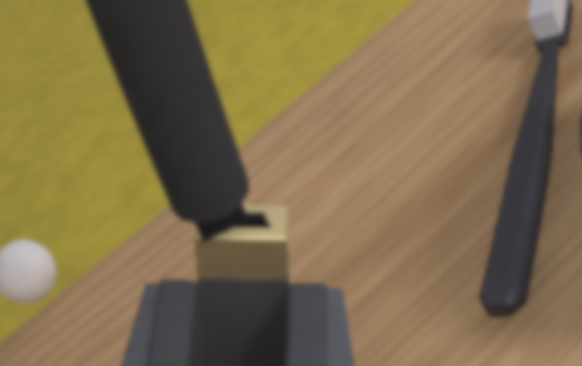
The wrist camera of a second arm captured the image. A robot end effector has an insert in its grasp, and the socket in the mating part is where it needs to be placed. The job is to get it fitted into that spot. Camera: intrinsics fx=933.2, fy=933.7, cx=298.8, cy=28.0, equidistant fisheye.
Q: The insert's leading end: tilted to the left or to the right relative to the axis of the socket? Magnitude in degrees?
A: 13.3° right
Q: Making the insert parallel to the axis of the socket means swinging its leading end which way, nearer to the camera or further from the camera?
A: nearer
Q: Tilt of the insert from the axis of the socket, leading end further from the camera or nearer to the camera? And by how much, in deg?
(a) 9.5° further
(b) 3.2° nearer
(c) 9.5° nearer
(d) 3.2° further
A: a
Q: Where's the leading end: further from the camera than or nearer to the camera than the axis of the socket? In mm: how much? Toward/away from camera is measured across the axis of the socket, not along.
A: 2.8 mm nearer
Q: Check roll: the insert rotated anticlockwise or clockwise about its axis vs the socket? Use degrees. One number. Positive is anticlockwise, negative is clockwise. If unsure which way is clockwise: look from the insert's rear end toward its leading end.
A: +24.5
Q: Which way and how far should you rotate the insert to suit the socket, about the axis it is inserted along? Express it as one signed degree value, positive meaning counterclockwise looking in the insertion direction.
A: -24.5°
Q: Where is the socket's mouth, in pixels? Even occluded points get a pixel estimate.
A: x=242, y=219
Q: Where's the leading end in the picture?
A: x=222, y=225
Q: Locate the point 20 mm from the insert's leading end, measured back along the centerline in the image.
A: x=176, y=106
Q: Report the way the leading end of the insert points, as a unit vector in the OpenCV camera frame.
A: [0.21, 0.81, 0.55]
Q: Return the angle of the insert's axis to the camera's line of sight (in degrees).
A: 46.7
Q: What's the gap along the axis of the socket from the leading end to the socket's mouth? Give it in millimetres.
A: 1.1 mm
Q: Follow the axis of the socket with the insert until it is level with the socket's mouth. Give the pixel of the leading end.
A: x=222, y=232
